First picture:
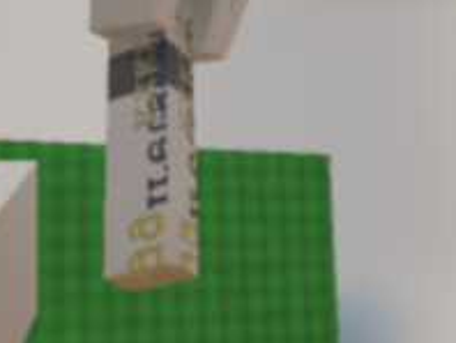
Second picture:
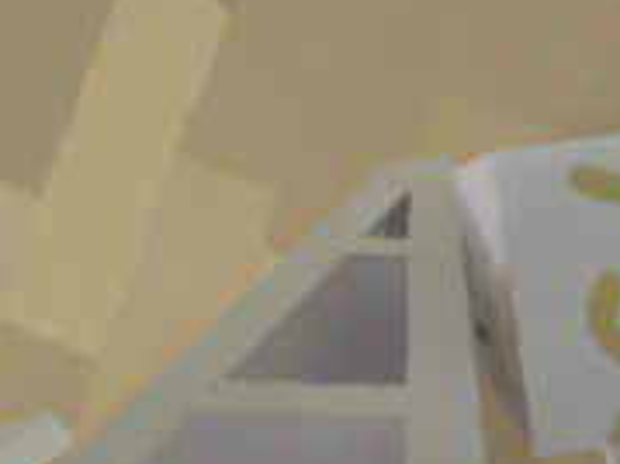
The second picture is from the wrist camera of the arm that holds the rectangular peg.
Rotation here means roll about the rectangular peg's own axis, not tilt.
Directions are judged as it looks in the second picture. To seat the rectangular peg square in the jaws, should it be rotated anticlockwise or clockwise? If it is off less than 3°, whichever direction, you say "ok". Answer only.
Clockwise
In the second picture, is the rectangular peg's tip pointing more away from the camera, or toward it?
Away
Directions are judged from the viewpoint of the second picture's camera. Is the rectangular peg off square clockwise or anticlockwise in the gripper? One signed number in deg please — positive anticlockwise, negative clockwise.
10
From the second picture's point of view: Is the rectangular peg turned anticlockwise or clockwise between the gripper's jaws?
Anticlockwise
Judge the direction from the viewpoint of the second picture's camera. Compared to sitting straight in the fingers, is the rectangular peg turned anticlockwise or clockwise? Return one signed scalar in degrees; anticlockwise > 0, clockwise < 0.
10
